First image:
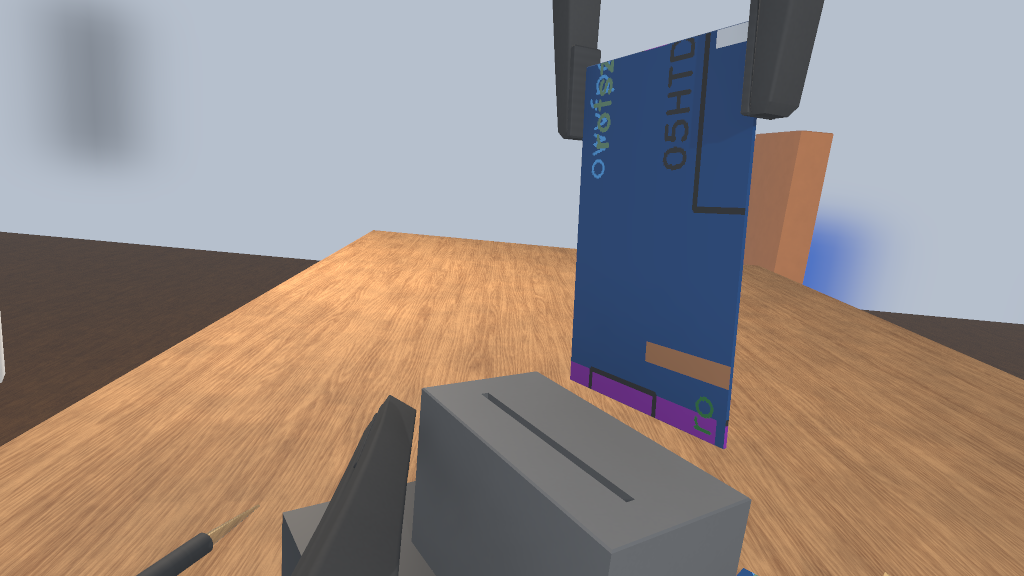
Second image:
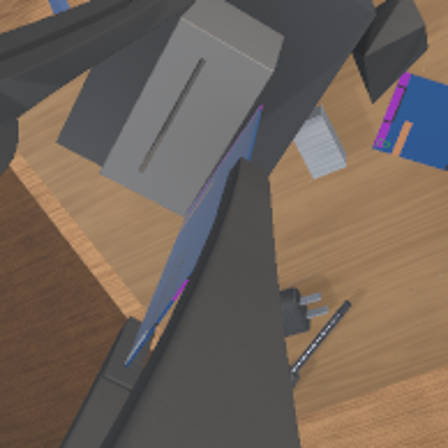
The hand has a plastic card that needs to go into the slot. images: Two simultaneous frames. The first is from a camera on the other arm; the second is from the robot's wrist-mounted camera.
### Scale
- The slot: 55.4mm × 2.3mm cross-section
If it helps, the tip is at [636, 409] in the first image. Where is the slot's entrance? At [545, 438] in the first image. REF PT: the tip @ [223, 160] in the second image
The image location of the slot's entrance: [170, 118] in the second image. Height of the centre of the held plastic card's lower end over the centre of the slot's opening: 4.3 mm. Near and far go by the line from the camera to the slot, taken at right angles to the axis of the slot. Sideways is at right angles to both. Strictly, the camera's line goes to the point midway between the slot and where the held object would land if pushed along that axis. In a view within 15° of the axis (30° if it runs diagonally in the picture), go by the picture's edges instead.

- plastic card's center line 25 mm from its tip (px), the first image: [642, 310]
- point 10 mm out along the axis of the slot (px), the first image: [550, 397]
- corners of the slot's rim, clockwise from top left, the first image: [481, 394], [488, 392], [634, 499], [626, 502]
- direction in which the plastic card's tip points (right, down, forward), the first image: [-0.04, 0.99, 0.14]
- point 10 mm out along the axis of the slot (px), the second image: [163, 129]
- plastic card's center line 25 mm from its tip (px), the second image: [214, 188]
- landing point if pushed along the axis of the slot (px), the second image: [225, 155]
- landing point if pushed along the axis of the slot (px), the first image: [633, 425]
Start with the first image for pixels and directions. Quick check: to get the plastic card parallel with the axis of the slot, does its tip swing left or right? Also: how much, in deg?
4.1° left
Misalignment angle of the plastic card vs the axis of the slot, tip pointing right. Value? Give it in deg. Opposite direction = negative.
4.1
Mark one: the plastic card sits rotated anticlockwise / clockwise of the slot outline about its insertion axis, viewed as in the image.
clockwise
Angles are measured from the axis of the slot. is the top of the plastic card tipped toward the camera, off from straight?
no
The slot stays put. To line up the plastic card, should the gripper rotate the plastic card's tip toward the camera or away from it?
Rotate the tip 3.7° away from the camera.
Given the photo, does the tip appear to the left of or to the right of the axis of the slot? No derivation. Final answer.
right
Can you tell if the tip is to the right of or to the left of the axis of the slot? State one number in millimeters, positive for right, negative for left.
20
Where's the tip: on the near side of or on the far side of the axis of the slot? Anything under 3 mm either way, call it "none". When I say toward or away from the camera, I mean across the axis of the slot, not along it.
far side
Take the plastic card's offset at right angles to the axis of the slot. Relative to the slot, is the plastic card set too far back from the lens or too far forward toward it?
Too far back from the lens, 16 mm.
